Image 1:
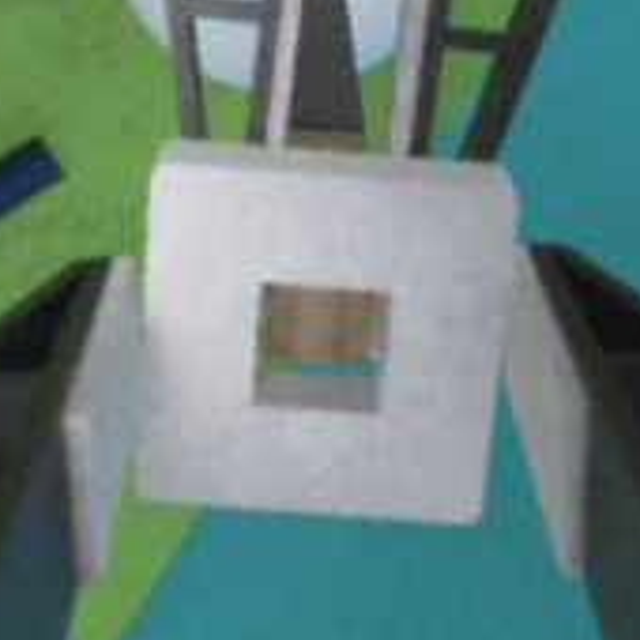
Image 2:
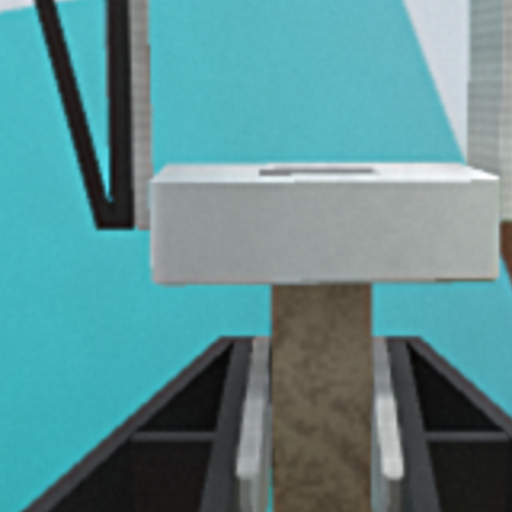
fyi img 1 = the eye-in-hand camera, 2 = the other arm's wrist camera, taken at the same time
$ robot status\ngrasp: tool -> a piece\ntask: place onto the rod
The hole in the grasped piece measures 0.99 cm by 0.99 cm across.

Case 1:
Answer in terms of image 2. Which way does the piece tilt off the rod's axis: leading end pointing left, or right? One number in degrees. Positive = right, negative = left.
0

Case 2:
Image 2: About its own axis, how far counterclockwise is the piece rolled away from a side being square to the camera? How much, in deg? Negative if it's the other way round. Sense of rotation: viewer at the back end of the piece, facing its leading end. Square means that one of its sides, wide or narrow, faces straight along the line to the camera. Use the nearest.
+2

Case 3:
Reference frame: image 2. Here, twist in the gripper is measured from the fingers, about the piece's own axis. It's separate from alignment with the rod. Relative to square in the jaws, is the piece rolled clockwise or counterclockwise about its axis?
clockwise

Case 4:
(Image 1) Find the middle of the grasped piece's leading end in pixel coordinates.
(320, 315)

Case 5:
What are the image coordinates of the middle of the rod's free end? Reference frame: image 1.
(320, 314)

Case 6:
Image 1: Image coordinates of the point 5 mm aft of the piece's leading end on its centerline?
(320, 337)

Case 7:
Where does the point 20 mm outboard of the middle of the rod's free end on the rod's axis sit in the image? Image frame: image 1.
(323, 409)

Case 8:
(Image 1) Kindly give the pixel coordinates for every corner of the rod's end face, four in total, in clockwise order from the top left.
(271, 259), (377, 267), (368, 367), (263, 359)

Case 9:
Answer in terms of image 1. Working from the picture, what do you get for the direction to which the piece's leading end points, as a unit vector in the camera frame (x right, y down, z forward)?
[0.00, -0.32, 0.95]

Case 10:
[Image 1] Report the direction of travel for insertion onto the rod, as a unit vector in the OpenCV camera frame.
[0.00, -0.32, 0.95]

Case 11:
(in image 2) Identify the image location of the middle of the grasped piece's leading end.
(319, 264)

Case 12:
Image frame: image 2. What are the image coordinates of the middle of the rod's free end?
(319, 266)

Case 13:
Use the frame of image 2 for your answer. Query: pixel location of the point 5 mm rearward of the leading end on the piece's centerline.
(318, 205)

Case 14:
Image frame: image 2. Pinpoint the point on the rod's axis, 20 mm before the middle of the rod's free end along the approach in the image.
(317, 24)

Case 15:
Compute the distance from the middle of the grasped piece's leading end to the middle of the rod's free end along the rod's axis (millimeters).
0 mm

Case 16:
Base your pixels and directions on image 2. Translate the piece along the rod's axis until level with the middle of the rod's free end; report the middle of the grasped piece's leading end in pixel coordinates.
(319, 266)

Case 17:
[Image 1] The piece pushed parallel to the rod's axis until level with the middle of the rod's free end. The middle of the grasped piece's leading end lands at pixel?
(320, 315)
